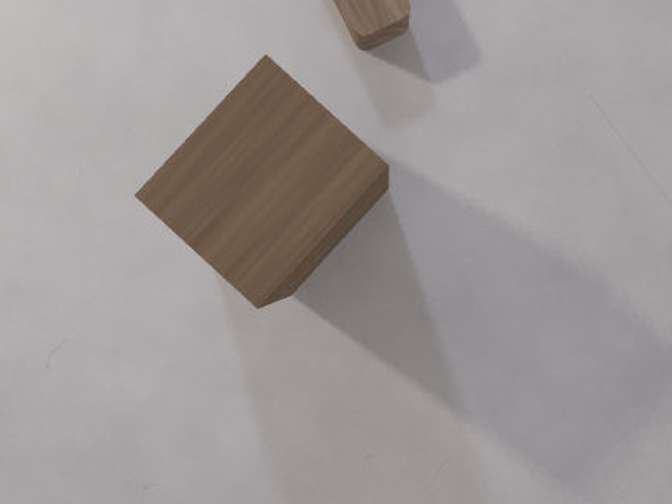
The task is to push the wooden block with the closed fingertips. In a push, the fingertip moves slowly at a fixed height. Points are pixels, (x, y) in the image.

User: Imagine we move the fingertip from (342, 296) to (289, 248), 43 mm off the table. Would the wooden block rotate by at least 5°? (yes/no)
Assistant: yes
